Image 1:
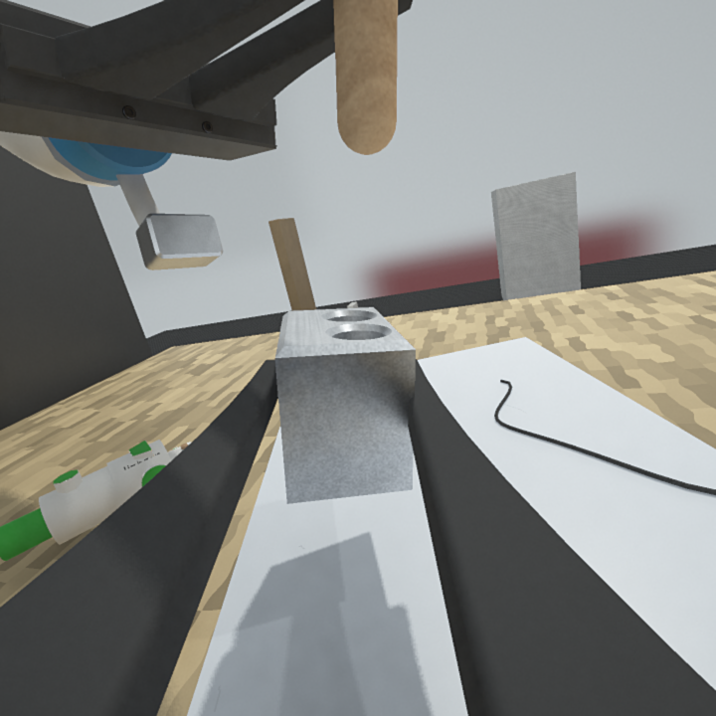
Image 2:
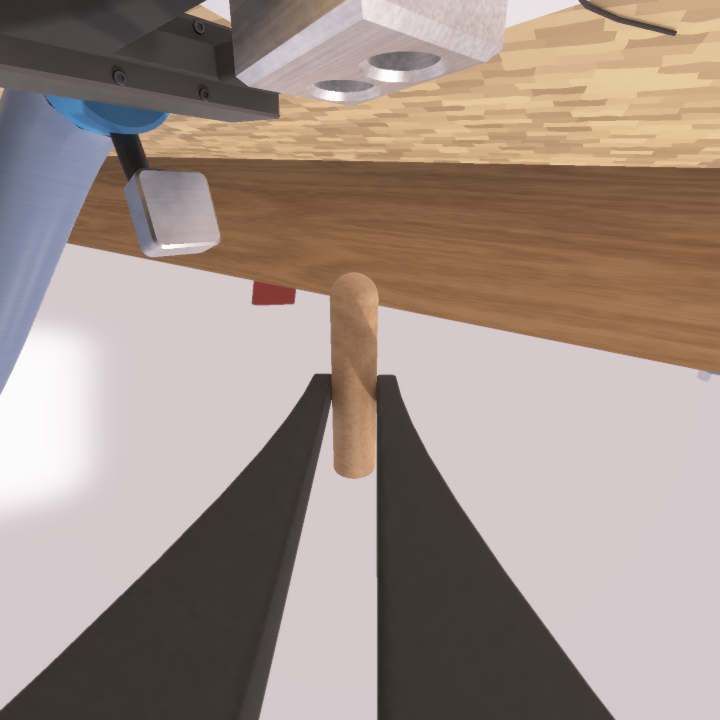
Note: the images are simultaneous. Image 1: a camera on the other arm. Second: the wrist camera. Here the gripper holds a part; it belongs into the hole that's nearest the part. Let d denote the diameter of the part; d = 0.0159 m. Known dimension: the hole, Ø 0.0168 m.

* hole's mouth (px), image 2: (343,91)
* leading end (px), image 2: (353,273)
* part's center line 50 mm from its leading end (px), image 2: (354,412)
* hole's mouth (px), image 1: (358,331)
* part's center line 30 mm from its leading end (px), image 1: (365,22)
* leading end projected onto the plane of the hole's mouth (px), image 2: (353,93)
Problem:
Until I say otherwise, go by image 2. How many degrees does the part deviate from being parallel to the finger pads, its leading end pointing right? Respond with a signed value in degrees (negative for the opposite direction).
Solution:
0
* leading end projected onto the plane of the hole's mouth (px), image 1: (369,330)
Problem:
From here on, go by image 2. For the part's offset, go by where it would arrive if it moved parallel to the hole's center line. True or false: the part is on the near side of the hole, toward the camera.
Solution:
False
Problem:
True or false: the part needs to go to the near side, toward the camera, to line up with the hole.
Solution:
True
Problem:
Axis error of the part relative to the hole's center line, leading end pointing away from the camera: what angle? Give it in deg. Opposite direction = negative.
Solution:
0
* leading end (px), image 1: (367,153)
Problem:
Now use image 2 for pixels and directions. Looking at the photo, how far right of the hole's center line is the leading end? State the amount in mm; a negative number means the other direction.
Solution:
2.8
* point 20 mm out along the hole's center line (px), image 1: (357,264)
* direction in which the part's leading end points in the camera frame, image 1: [0.02, 0.96, 0.28]
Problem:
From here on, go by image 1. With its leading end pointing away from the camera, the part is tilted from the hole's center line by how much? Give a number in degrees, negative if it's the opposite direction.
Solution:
0
